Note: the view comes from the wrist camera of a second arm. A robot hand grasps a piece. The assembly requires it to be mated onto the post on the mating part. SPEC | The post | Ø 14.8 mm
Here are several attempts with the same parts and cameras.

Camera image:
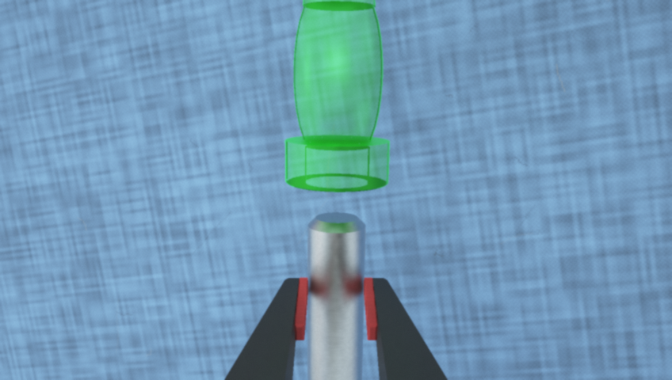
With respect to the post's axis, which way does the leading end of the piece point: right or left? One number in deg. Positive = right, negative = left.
0.0
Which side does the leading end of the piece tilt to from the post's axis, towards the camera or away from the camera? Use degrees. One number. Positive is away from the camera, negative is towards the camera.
-0.1
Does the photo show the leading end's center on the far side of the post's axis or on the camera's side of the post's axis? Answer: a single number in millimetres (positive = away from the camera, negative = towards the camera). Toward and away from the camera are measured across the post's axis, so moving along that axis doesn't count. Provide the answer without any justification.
0.0
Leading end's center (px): (337, 181)
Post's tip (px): (336, 217)

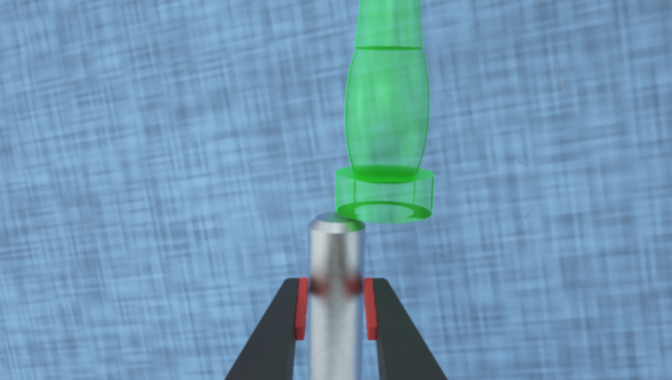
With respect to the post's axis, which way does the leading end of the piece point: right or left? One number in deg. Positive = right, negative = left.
0.0
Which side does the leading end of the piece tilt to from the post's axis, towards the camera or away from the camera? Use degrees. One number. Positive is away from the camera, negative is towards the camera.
0.0
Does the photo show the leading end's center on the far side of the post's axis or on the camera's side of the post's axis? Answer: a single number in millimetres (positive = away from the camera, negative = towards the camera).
7.1
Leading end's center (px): (383, 211)
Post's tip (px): (336, 217)
